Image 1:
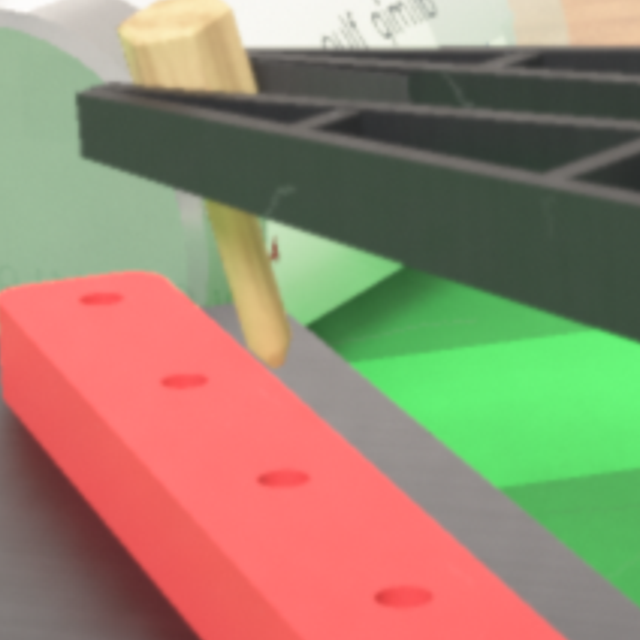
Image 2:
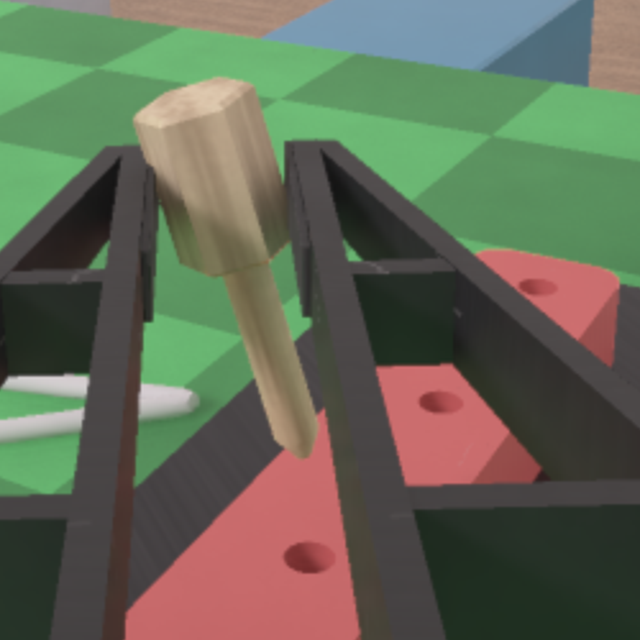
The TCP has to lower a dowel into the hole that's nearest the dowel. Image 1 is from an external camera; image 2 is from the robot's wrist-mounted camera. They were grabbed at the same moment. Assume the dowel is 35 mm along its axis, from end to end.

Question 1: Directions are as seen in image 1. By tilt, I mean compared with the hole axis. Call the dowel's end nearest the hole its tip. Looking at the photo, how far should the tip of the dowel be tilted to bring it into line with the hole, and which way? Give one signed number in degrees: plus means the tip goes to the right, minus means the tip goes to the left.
-13°
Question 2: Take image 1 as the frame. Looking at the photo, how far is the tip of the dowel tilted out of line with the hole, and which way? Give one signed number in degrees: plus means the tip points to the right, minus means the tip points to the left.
13°
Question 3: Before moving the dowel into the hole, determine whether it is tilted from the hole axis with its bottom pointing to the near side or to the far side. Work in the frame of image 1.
Far side
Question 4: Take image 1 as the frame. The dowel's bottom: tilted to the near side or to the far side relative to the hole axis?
Far side
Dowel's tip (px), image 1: (277, 364)
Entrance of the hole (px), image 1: (283, 478)
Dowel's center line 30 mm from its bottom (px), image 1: (189, 68)
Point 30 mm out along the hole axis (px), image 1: (270, 165)
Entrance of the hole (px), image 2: (309, 557)
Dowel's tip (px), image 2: (304, 455)
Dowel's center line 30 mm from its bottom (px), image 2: (209, 154)
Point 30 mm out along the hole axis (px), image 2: (308, 270)
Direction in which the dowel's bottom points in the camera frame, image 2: [0.30, 0.90, 0.31]
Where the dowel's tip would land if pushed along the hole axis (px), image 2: (304, 558)
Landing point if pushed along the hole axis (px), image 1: (281, 480)
